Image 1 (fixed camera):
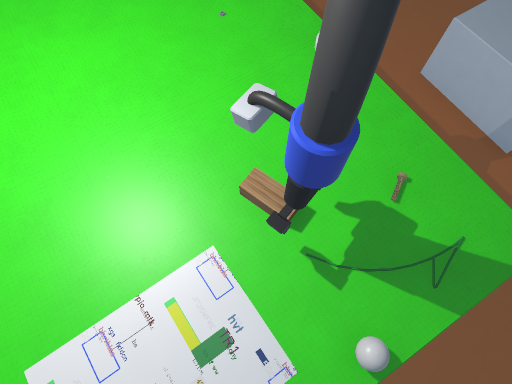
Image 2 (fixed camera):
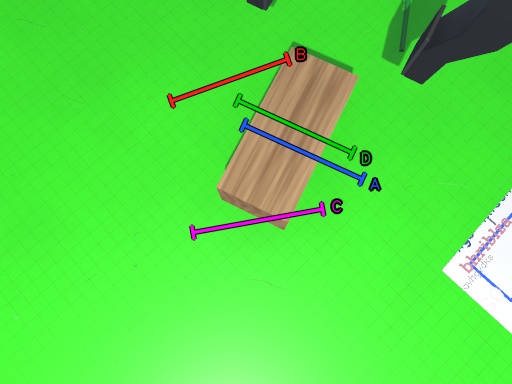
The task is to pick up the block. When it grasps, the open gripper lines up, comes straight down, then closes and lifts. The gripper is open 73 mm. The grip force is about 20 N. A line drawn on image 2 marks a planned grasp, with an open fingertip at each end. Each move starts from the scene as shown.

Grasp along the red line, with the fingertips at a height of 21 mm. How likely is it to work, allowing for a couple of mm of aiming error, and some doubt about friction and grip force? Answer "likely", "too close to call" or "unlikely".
unlikely

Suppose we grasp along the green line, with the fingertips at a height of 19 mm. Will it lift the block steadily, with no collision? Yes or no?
Yes

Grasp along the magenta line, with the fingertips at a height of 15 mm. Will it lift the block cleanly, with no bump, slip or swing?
No.
